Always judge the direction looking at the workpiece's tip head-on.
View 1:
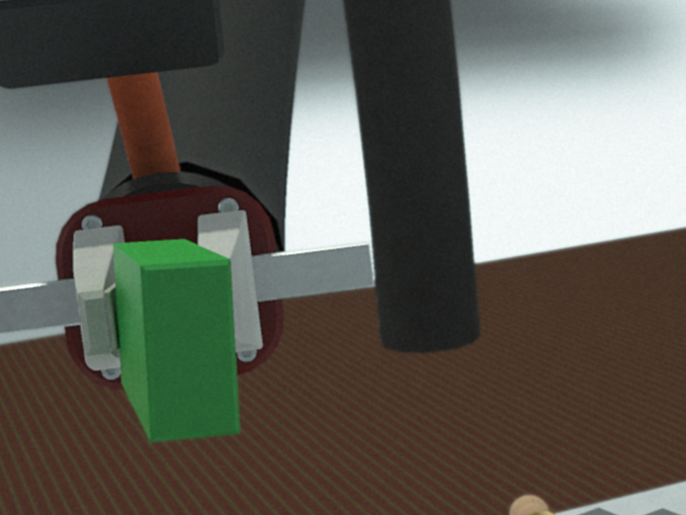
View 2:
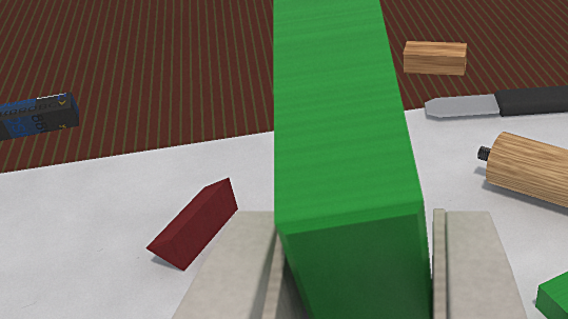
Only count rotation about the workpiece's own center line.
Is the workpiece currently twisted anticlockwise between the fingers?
no
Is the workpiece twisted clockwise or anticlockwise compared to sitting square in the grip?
clockwise
